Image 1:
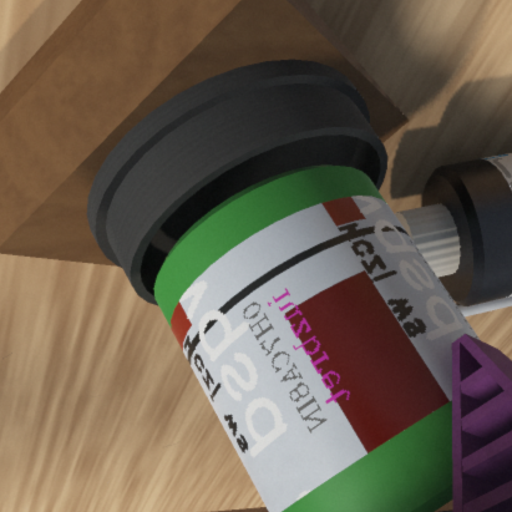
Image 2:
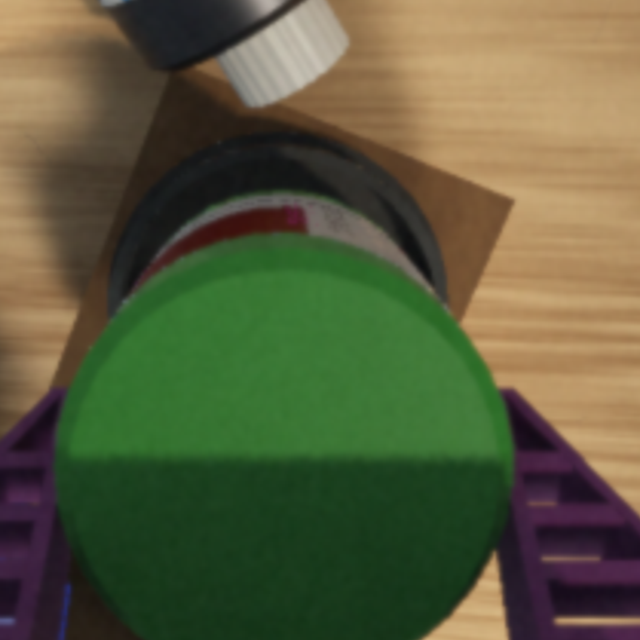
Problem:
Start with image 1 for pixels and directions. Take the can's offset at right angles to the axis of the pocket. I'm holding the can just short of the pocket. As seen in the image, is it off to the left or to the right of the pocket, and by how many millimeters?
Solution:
To the left, 1.9 mm
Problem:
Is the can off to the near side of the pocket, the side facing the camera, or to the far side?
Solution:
near
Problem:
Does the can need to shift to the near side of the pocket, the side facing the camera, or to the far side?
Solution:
far
